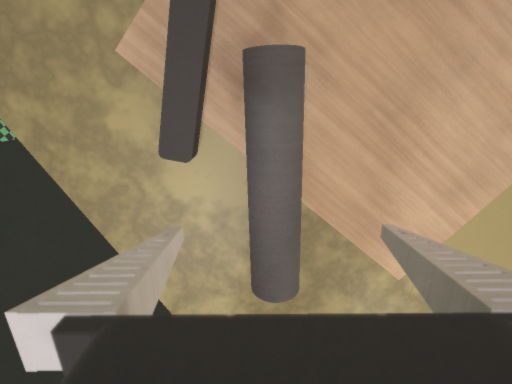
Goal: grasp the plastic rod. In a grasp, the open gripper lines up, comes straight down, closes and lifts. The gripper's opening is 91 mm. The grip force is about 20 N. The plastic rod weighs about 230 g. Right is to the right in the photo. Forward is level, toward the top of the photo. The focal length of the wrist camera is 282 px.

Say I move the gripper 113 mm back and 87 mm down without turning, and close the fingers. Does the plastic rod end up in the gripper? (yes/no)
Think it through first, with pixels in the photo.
Open fingertips: (218, 303) and (322, 303)
Their height above the table: 25 mm
Way in: clear.
Between the pads: nothing. They close 11 mm to the side of it.
Answer: no
